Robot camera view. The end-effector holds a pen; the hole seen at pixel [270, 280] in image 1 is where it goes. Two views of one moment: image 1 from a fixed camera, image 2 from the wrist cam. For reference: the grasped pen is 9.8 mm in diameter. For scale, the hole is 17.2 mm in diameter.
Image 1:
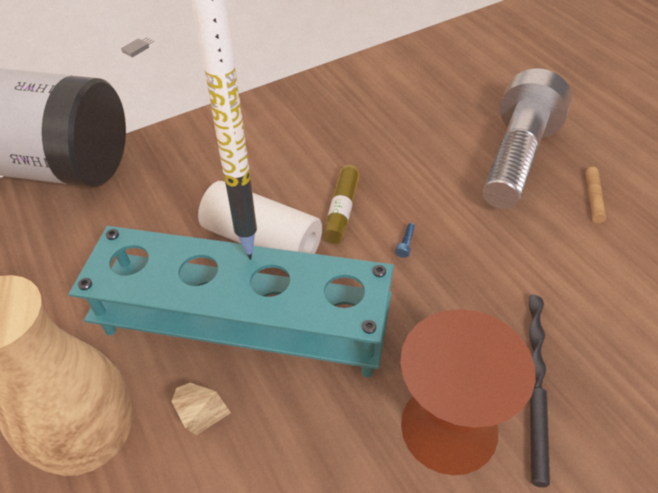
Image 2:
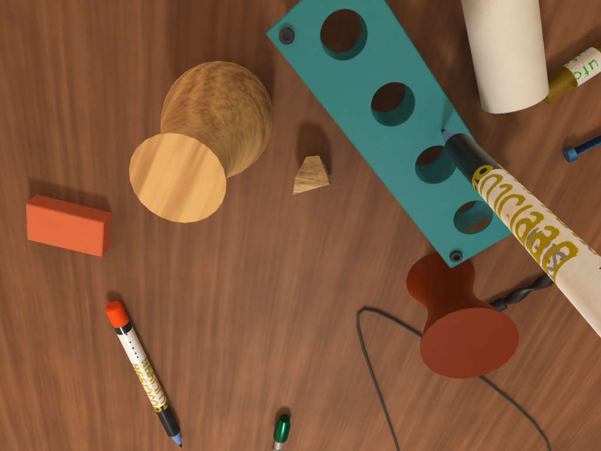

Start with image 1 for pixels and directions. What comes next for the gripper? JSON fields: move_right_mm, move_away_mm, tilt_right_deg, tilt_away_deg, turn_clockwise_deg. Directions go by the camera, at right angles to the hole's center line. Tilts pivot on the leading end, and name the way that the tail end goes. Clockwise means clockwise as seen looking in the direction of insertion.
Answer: {"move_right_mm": 6.7, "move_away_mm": -13.4, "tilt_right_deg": -1, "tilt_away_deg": -1, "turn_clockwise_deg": 0}
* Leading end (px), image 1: (250, 259)
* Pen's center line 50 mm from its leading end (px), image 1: (236, 174)
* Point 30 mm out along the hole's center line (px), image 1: (262, 234)
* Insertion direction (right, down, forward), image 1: [0.03, 0.64, 0.77]
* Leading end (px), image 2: (442, 130)
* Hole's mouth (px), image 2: (435, 165)
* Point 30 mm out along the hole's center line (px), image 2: (456, 196)
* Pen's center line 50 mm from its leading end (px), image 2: (490, 180)
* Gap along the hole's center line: 0.2 mm
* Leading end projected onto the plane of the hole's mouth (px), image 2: (442, 130)
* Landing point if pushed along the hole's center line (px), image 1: (250, 259)
